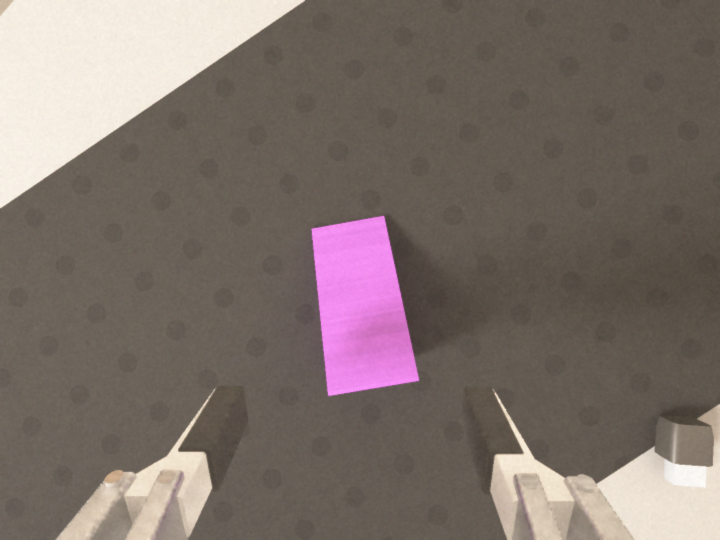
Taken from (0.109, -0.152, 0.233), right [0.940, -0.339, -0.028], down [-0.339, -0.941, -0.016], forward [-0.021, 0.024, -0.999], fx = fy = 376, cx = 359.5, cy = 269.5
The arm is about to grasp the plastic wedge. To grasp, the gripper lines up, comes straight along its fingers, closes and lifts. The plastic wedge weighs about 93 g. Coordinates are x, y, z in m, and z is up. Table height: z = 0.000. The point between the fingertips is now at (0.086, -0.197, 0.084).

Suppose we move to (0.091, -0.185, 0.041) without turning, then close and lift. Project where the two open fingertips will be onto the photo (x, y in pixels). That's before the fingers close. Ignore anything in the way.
(276, 349) and (442, 349)

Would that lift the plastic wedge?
Yes.

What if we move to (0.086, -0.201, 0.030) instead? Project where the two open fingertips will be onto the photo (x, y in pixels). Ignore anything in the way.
(281, 376) and (439, 376)

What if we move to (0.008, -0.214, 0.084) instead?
(80, 507) and (290, 510)

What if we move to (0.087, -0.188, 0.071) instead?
(252, 373) and (450, 373)

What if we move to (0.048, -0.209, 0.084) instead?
(168, 464) and (381, 466)
